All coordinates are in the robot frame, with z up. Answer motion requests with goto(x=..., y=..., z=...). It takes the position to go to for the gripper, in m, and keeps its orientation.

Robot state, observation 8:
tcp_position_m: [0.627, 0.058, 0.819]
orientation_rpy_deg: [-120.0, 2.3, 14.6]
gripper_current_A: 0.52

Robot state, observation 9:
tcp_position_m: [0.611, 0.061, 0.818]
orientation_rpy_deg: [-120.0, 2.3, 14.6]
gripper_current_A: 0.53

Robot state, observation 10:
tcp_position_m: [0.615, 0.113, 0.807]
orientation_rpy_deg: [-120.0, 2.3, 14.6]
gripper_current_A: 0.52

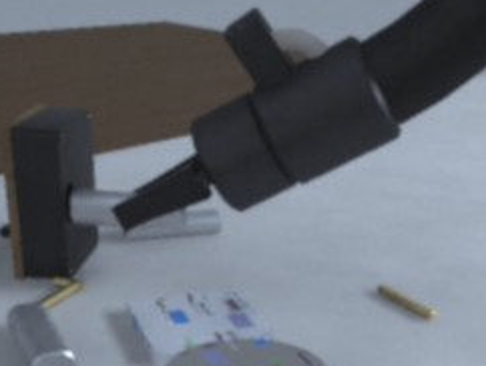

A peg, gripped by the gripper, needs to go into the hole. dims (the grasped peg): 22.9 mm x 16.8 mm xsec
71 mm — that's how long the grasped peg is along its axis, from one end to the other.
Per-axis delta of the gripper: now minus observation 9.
[0.004, 0.052, -0.011]
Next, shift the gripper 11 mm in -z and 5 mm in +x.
goto(x=0.620, y=0.113, z=0.796)
